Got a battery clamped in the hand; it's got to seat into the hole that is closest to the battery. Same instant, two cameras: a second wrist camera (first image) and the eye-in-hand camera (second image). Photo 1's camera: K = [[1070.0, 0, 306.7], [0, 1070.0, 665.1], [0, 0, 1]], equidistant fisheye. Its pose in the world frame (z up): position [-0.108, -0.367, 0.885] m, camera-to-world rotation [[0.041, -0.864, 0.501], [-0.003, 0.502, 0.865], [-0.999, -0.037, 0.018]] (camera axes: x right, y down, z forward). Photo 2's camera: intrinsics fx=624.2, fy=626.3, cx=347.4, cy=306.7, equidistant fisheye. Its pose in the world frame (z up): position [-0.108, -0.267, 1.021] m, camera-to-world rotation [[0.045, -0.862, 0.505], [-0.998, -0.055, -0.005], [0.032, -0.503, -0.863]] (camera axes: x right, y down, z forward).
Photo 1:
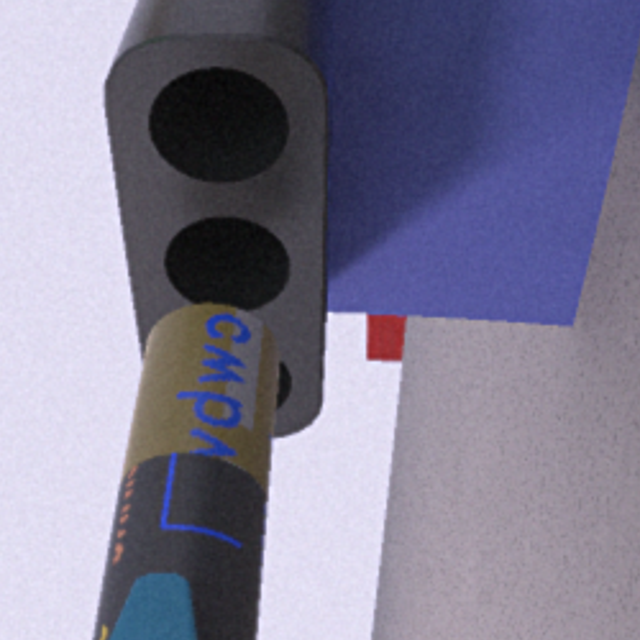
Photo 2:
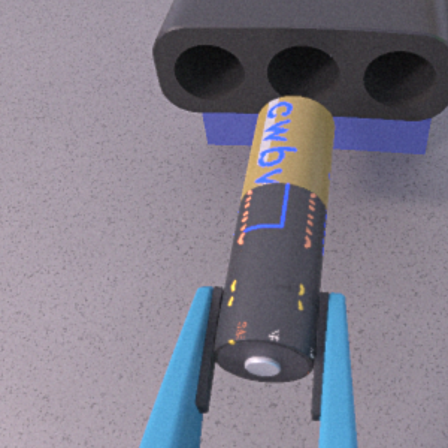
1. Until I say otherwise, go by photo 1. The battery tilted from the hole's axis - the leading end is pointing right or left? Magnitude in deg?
0°
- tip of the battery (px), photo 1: (213, 352)
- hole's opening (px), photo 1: (227, 266)
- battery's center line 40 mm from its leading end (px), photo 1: (185, 558)
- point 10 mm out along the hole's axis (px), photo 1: (221, 303)
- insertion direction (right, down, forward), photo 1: [0.04, -0.86, 0.50]
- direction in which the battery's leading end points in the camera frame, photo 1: [0.04, -0.87, 0.50]
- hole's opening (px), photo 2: (303, 75)
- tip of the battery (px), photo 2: (296, 124)
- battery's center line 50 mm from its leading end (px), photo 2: (273, 281)
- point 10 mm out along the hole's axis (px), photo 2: (300, 96)
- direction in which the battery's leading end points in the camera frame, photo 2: [0.05, -0.86, 0.50]
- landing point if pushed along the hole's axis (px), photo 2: (303, 74)
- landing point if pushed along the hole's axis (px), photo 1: (226, 266)
